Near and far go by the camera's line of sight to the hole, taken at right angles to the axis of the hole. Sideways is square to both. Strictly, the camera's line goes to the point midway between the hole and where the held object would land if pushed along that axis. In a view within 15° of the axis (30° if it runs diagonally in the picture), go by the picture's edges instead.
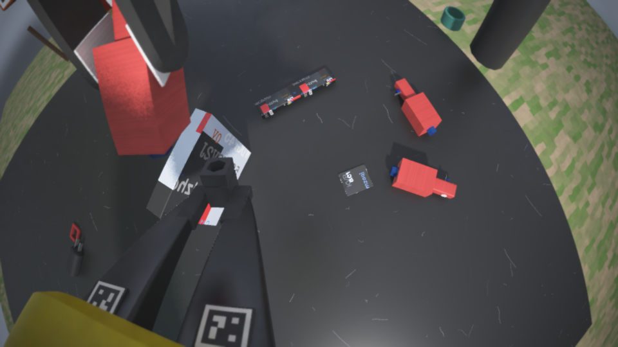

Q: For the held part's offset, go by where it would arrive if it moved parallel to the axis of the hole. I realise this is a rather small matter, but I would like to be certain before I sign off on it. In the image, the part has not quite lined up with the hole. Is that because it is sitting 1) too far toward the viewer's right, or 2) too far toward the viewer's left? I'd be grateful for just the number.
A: 2
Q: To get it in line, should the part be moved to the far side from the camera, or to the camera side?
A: To the far side from the camera, 23.2 mm.
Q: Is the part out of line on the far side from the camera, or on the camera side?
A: On the camera side, 23.2 mm.
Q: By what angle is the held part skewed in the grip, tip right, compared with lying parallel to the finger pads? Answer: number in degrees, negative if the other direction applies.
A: -6
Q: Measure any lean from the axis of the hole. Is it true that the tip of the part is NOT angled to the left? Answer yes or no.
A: no
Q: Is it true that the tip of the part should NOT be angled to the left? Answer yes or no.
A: yes
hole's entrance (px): x=216, y=165
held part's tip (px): x=159, y=152
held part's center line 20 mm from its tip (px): x=148, y=103
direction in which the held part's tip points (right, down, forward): [-0.05, 0.82, 0.57]
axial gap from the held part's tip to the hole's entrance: 29.7 mm
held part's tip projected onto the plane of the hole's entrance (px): x=182, y=207
